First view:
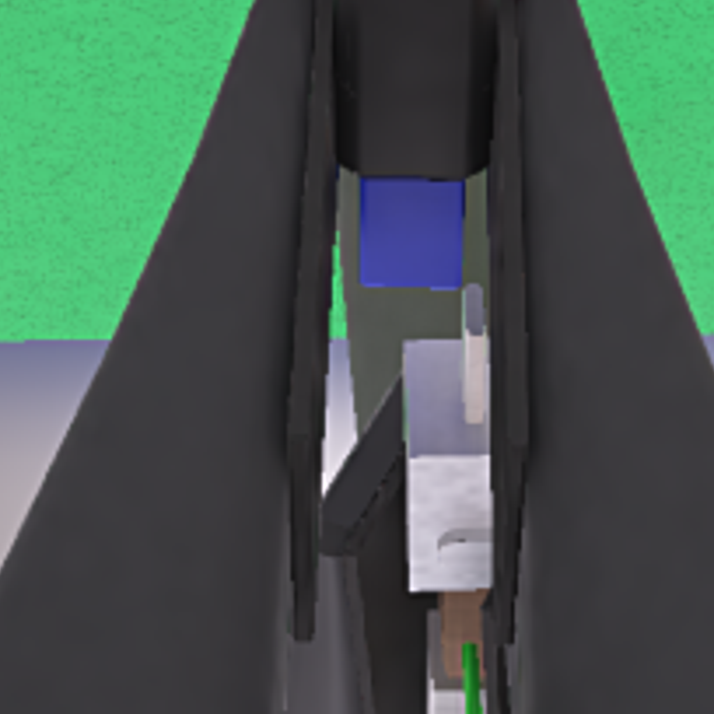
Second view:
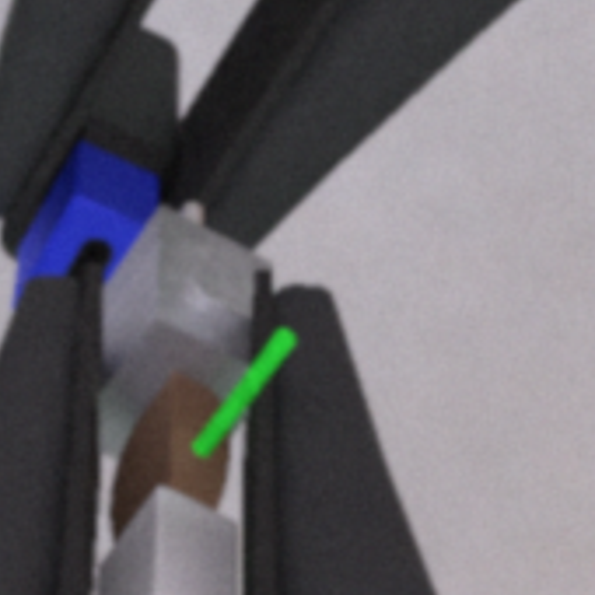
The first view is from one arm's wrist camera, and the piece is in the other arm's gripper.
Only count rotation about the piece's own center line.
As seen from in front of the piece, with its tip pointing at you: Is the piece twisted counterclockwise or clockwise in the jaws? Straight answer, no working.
counterclockwise
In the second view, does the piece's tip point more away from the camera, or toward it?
away
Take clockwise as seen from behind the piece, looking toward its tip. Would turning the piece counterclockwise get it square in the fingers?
yes
